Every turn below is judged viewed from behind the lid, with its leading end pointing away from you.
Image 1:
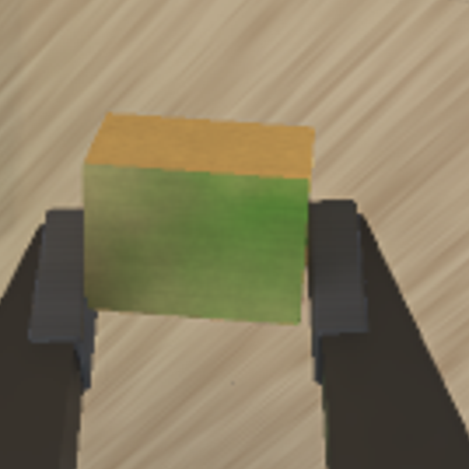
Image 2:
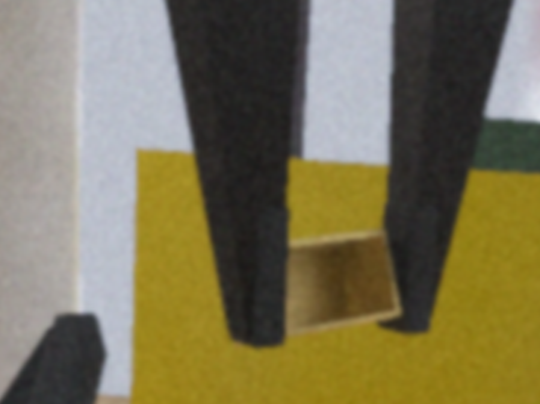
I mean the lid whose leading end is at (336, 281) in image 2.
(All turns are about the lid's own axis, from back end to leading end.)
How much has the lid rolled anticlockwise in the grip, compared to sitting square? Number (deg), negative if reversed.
-4.5
